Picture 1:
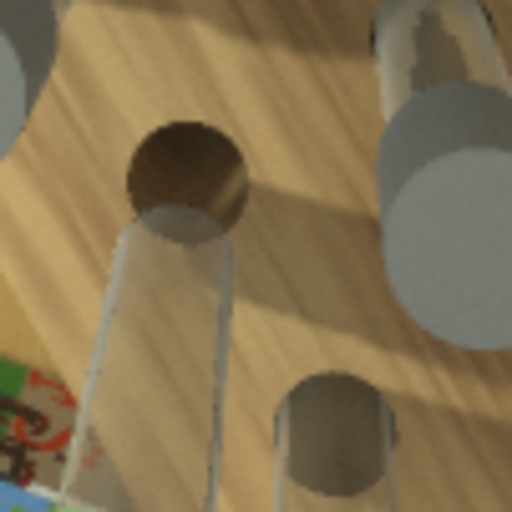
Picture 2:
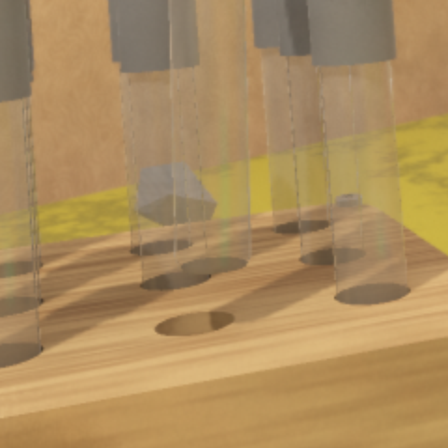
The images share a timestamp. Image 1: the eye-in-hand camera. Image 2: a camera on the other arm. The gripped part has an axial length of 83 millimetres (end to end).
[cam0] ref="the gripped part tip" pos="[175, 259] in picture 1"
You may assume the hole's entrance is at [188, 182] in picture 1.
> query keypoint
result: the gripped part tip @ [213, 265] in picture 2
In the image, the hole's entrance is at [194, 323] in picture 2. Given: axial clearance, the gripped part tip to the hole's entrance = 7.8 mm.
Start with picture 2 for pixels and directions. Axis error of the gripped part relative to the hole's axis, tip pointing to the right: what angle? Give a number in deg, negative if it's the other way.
-3
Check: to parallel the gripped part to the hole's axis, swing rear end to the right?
no
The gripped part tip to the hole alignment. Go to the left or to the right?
left
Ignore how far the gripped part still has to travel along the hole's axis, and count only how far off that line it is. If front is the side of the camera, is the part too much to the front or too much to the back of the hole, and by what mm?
Too much to the front, 2 mm.
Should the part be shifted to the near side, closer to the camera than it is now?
No
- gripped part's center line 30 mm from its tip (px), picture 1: [144, 461]
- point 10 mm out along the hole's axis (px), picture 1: [179, 226]
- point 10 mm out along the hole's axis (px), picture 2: [189, 248]
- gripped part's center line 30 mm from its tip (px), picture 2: [208, 38]
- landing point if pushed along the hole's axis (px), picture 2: [217, 324]
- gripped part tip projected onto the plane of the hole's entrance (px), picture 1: [182, 223]
